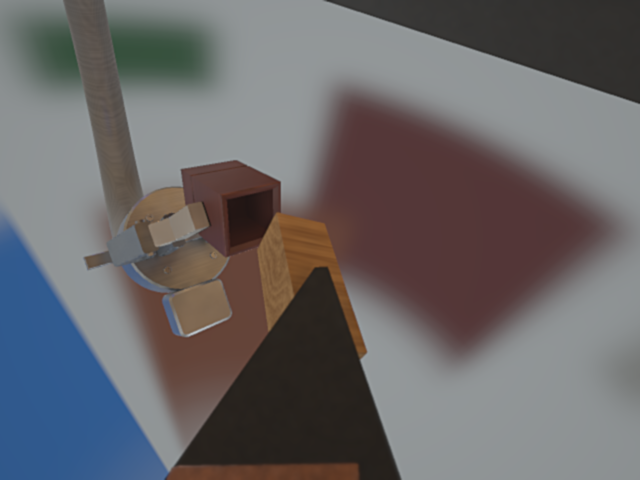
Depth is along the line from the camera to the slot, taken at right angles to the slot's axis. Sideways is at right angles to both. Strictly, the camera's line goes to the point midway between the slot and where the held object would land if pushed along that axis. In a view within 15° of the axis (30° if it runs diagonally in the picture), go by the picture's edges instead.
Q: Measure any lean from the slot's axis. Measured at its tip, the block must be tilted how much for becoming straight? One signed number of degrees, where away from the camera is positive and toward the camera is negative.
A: -8.8°

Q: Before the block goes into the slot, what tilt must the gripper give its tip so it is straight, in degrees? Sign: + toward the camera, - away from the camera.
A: +8.8°

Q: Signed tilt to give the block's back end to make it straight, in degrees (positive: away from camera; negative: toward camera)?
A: +8.8°

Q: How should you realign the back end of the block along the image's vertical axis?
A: Tilt it up

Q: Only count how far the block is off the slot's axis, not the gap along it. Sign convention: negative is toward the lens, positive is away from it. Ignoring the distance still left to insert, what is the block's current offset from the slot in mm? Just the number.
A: 7.1

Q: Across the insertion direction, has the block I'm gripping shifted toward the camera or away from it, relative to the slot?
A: It has shifted away from the camera.

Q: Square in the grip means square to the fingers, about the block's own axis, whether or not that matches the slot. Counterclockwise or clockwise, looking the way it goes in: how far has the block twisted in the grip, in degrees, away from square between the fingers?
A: clockwise, 26.7 degrees

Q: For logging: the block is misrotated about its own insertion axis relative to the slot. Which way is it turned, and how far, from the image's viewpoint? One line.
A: clockwise 16.8 degrees

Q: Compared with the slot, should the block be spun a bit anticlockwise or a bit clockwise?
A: anticlockwise
